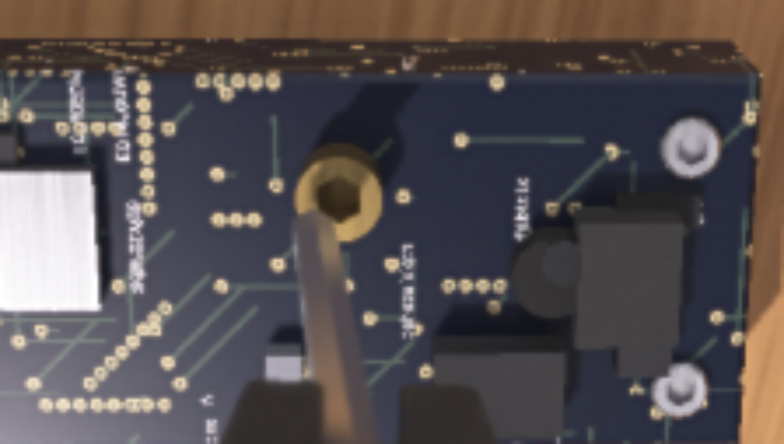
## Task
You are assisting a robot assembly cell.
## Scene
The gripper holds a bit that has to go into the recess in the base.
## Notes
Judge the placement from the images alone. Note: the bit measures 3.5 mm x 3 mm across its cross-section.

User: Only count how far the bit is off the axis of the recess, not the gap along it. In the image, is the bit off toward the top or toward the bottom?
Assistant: Bottom
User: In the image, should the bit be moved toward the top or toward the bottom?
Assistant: Top
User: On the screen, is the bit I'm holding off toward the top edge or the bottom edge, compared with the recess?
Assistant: bottom
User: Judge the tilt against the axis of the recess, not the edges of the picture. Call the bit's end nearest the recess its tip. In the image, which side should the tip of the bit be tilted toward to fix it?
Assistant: Right
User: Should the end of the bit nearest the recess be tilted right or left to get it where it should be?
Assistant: right
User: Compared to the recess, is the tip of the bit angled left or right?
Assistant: Left.
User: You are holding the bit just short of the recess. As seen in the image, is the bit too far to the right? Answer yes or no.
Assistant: No
